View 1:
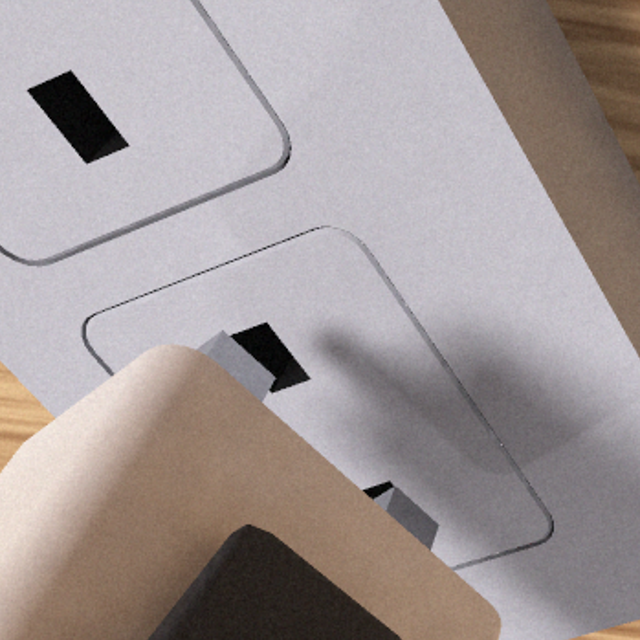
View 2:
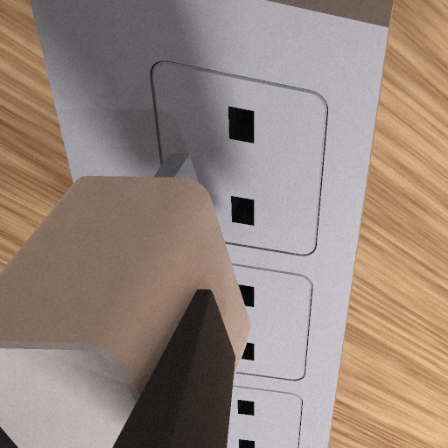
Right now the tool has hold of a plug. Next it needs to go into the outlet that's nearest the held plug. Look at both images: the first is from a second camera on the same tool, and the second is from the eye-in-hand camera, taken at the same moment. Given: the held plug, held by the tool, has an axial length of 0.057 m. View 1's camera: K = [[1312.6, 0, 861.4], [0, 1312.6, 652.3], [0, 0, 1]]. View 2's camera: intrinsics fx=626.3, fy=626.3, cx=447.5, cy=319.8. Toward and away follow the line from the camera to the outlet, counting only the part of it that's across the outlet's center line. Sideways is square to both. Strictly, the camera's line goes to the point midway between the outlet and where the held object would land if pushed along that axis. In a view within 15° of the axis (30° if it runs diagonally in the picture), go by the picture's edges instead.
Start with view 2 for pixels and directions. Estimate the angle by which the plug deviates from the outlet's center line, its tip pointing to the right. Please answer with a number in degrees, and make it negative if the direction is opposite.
1
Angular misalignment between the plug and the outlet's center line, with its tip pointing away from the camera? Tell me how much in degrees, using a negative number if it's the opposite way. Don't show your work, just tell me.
-1
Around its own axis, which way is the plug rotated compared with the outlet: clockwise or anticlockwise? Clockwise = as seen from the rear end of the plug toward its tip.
Anticlockwise
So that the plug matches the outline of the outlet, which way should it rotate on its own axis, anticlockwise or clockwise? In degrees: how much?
12 degrees clockwise
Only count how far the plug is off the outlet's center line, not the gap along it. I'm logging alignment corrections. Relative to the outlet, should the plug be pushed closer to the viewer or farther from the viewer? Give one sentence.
It should be pushed closer to the viewer.
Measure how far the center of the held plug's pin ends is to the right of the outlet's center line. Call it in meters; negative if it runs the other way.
-0.004
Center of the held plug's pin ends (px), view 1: [325, 439]
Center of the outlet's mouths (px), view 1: [332, 438]
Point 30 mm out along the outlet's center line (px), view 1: [243, 623]
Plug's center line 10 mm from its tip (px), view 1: [297, 499]
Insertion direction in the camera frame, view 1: [0.00, -0.71, 0.71]
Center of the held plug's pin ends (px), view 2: [200, 211]
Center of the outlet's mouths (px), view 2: [242, 170]
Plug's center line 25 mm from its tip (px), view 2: [158, 291]
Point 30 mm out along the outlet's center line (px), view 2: [204, 256]
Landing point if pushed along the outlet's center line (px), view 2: [213, 185]
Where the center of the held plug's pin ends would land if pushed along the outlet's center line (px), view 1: [352, 383]
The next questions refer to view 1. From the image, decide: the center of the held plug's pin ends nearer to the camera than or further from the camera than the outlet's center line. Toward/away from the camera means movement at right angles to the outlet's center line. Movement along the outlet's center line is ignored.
Nearer
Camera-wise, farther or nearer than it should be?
Nearer
